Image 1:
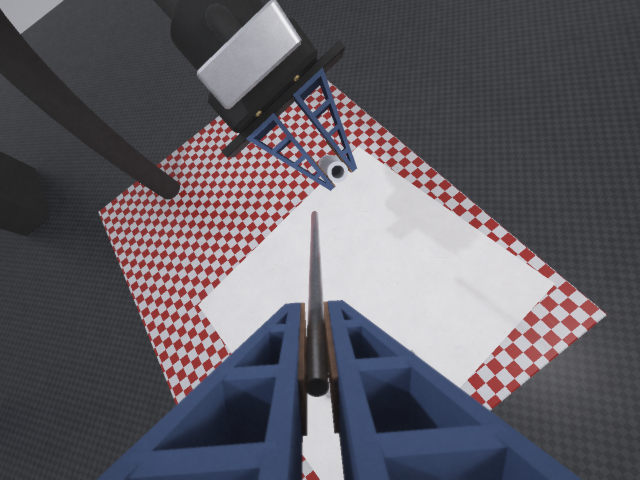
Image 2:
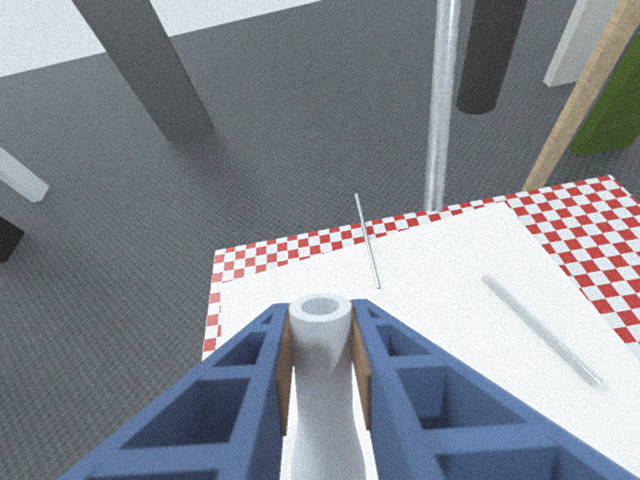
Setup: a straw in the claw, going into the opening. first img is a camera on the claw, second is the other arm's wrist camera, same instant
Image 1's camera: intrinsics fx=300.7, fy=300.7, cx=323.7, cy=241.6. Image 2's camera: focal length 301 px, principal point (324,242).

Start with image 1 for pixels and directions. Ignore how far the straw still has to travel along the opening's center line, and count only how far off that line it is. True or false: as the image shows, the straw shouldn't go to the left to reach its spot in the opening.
True
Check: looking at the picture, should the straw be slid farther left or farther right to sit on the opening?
Farther right
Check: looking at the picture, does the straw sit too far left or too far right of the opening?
Too far left
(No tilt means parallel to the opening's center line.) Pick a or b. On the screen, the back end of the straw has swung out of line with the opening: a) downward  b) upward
a
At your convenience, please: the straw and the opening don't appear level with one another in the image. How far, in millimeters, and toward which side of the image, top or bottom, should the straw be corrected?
Toward the top, 28.0 mm
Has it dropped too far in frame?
Yes
